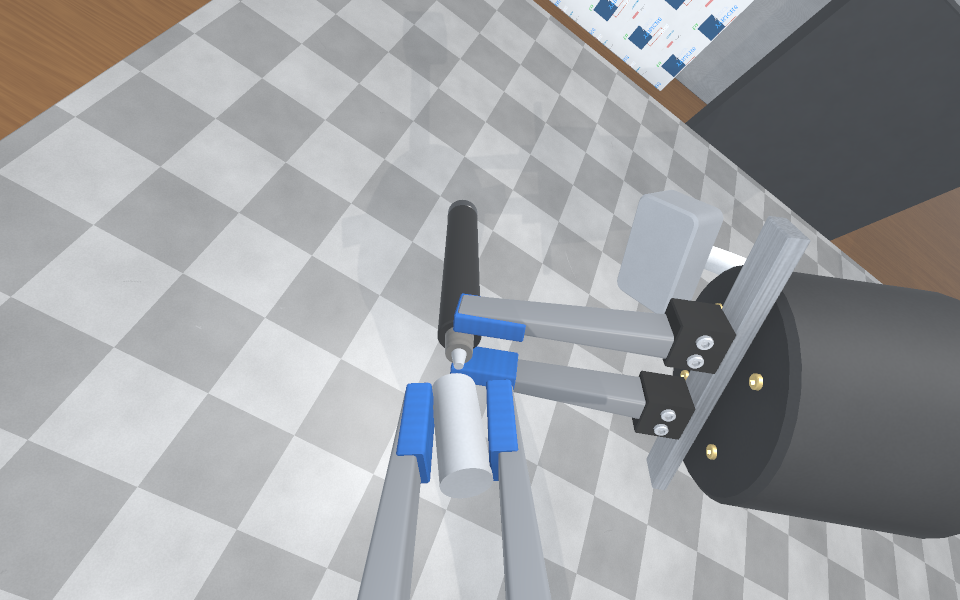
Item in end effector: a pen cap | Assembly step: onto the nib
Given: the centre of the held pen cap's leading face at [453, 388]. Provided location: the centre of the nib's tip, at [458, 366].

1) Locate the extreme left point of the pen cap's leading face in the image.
[431, 389]
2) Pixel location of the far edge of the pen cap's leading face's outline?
[452, 402]
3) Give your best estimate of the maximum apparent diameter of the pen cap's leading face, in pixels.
44
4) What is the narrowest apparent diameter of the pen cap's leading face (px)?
29
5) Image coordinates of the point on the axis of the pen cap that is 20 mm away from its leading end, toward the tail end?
[460, 441]
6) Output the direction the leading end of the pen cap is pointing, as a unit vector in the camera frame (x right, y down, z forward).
[-0.15, -0.60, 0.79]
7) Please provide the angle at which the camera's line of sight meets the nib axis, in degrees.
45
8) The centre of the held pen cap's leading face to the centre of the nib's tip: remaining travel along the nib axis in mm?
11.1 mm
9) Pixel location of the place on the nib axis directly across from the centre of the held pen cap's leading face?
[457, 390]
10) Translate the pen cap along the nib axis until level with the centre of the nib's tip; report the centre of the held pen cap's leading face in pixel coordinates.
[454, 363]
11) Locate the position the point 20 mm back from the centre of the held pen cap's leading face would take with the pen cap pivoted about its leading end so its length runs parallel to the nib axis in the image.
[451, 441]
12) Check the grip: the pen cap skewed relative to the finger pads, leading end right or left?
Left
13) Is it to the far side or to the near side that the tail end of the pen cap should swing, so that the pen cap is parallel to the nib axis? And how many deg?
1° to the near side
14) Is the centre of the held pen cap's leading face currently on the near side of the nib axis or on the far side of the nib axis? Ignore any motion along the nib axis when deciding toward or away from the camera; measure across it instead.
Near side
